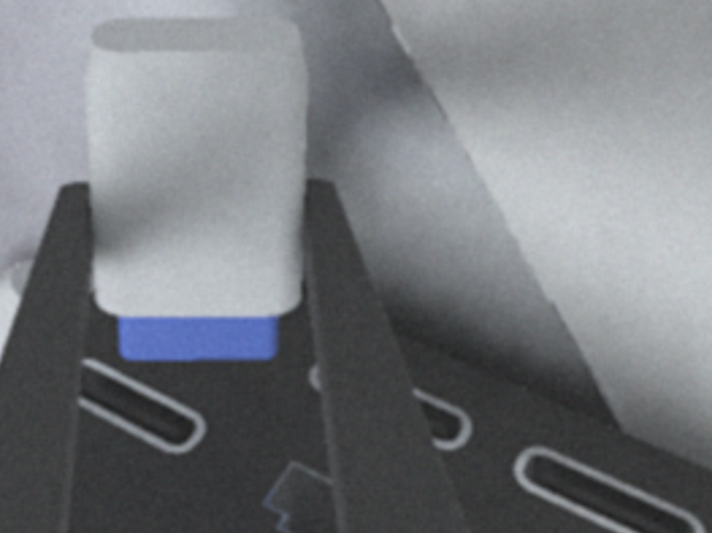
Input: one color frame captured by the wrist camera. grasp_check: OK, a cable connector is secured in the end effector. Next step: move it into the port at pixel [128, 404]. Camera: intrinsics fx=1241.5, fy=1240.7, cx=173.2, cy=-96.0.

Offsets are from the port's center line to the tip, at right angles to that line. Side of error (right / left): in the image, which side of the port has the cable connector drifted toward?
Right
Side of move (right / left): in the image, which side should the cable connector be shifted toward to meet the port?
Left
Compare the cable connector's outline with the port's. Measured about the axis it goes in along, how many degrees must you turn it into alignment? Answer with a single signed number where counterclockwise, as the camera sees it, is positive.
-33 degrees
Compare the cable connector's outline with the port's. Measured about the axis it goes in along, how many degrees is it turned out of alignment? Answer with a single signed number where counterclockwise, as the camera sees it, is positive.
+33 degrees
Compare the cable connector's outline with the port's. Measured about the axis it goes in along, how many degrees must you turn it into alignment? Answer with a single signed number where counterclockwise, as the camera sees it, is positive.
-33 degrees
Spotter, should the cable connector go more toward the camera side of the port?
No
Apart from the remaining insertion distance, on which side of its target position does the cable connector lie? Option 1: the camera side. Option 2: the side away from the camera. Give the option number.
1
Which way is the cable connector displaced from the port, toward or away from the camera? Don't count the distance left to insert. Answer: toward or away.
toward
